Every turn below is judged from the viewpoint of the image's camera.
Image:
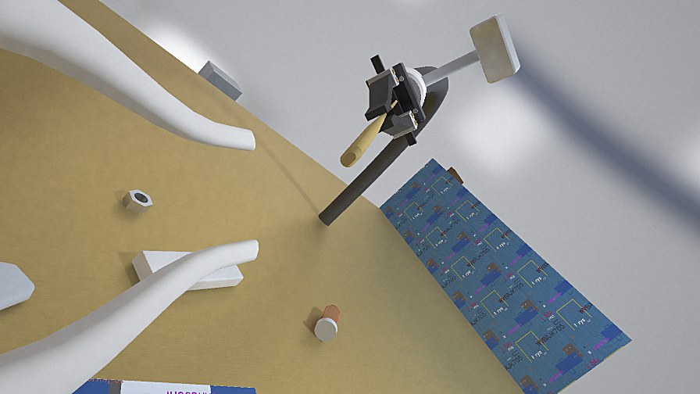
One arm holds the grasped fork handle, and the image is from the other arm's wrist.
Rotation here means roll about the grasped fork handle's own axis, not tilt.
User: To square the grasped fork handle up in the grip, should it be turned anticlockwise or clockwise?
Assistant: Clockwise
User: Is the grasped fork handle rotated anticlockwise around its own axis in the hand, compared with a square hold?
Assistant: Yes
